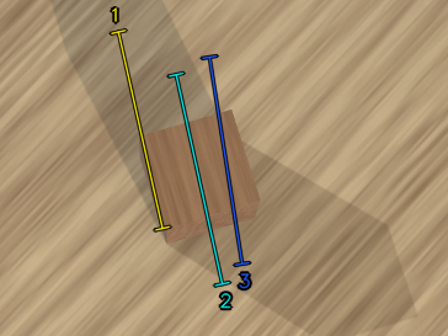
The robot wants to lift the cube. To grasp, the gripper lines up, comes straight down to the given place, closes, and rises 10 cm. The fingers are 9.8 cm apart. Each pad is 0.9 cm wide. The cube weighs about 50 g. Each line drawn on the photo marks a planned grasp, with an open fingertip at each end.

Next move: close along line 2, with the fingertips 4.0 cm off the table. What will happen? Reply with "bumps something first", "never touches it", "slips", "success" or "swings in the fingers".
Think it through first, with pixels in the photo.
Open fingertips: [176, 74] and [222, 283]
Way in: clear.
The fingers overlap it by 0.3 cm from their tips.
Width at the pads: 4.4 cm
Once gripped, the pads press on it head-on.
Weight: about 50 g
Center of mass: [198, 178], 0.1 cm horizontally from the middle of where it's gripped
The pads can hold that.
Answer: success
